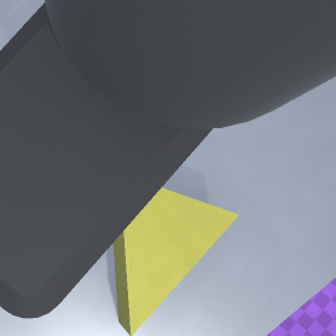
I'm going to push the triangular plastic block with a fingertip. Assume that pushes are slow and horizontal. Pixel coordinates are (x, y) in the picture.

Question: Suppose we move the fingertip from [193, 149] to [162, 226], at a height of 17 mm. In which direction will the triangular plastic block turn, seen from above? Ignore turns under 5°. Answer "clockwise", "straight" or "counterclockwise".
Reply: straight
